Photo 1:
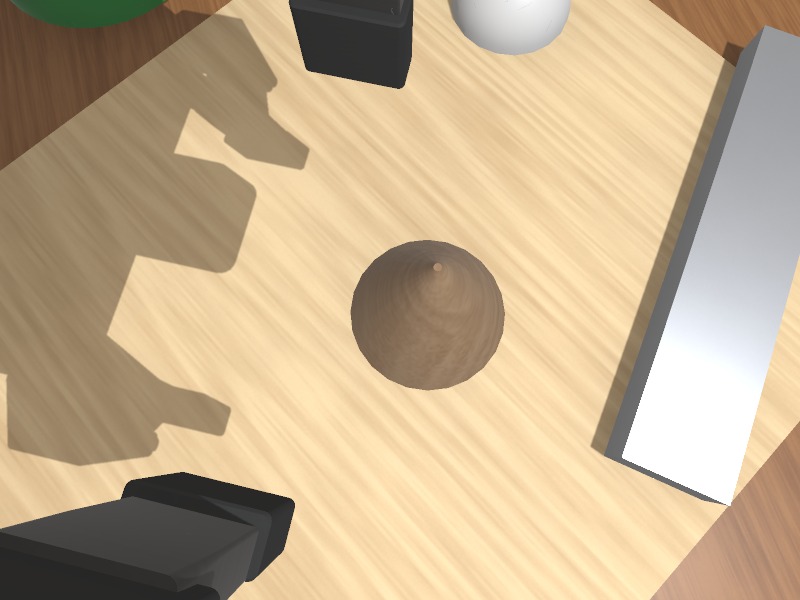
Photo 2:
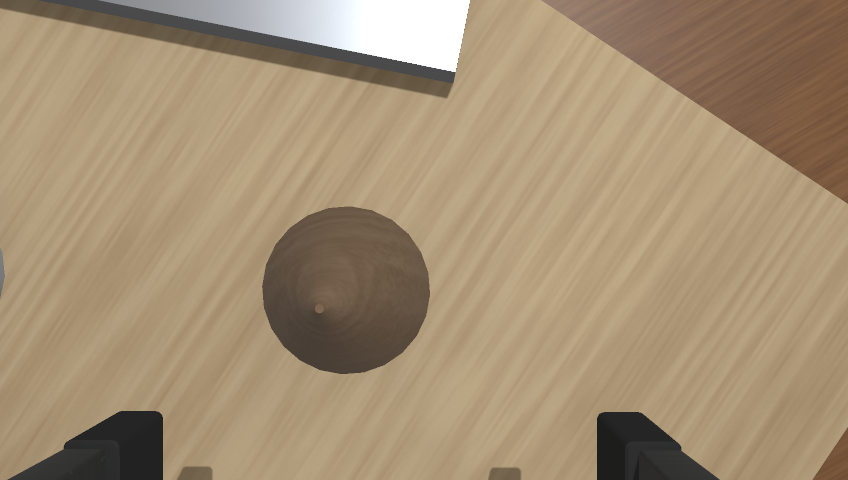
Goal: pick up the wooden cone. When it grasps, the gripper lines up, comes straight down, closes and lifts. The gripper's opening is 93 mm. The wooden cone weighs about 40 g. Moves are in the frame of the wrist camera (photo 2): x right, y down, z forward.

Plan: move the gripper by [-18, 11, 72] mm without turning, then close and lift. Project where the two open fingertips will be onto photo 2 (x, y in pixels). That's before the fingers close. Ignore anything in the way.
[198, 423] and [482, 424]

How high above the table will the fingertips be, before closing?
33 mm

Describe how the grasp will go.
The fingers miss it, and close on air.

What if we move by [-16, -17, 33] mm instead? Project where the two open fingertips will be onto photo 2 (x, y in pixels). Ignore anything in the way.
[152, 361] and [501, 361]
